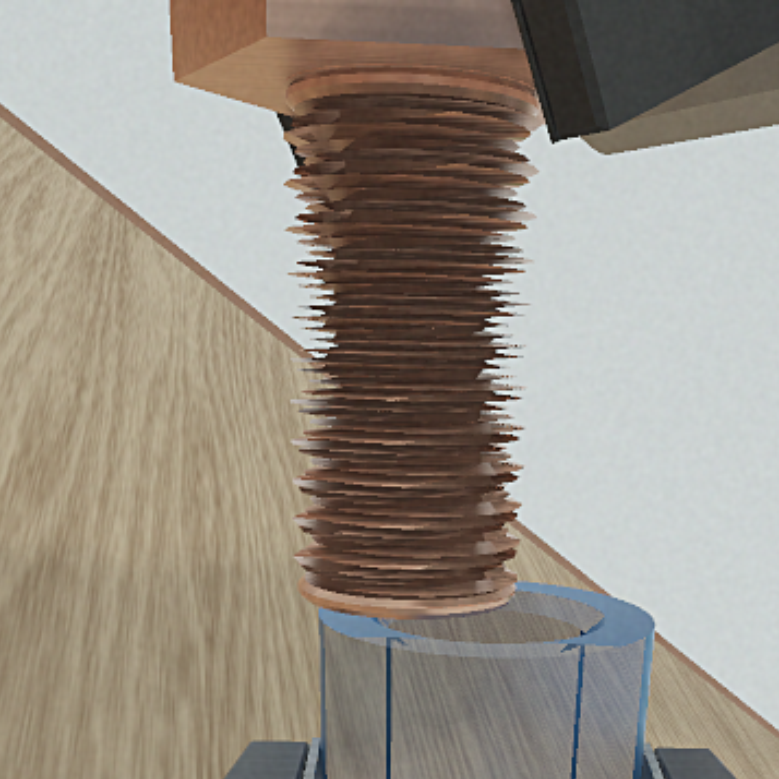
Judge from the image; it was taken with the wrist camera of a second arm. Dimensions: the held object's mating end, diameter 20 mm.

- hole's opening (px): (486, 613)
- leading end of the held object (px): (407, 595)
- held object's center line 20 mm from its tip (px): (410, 354)
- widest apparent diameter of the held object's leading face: 204 px
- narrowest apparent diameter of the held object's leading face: 44 px
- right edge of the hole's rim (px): (586, 616)
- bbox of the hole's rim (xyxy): [387, 591, 586, 638]
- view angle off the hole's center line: 77 deg
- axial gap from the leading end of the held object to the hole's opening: 5 mm
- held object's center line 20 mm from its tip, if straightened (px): (410, 354)
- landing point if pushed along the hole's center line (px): (406, 649)
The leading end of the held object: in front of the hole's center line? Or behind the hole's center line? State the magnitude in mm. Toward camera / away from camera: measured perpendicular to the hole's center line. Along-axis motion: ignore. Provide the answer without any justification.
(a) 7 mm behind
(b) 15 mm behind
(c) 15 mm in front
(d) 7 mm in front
c
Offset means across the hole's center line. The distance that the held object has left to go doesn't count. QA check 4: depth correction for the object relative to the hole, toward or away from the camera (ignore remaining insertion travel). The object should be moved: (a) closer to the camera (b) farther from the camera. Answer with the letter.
b
